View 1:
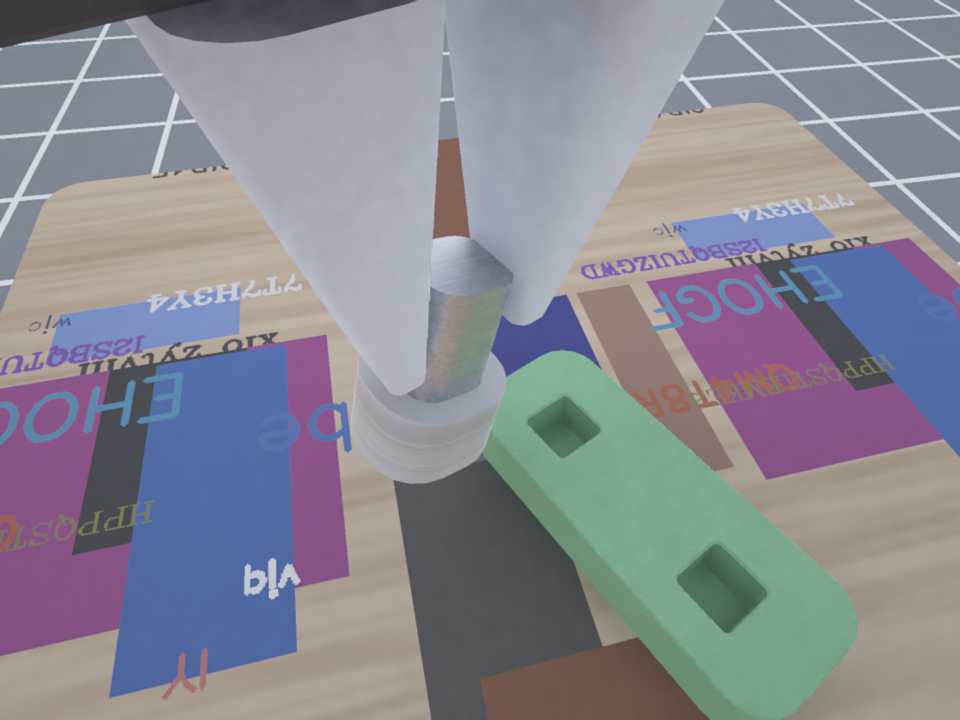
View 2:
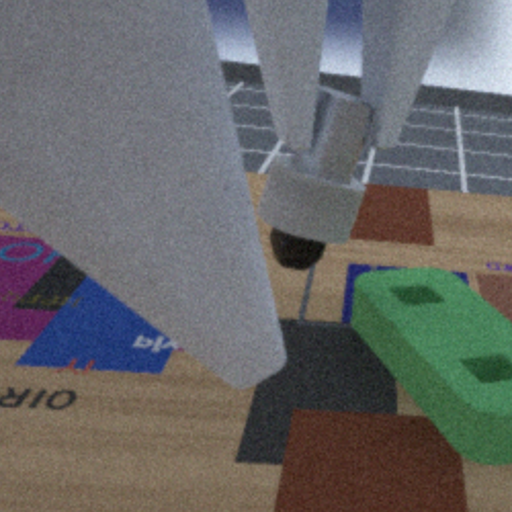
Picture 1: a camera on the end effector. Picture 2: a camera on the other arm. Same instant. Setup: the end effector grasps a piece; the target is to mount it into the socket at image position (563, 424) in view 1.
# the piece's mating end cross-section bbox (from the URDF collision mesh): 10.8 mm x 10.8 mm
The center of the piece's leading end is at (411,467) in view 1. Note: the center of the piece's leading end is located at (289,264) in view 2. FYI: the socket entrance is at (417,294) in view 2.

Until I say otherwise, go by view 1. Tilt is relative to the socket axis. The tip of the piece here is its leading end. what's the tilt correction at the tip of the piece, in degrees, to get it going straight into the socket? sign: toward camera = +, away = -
-10°

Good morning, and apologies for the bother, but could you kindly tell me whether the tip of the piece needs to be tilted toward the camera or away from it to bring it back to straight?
Away

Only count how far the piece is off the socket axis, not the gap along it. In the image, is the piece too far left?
Yes

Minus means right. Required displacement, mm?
-29 mm

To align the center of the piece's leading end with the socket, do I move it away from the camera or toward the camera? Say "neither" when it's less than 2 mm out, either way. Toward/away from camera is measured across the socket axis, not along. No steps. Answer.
away

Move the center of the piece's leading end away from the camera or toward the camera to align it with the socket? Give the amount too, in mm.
away, 16 mm

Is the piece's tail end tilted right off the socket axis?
yes

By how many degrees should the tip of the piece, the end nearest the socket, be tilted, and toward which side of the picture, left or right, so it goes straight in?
12° to the right
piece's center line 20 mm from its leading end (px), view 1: (429,389)
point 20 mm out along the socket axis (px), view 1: (576,364)
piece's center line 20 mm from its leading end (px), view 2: (315,189)
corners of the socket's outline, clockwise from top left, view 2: (388,287), (427,283), (446,300), (406,305)
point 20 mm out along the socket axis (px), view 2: (424,223)
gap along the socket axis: 9 mm
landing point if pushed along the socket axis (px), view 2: (287,296)
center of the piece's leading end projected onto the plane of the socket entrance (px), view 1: (414,489)
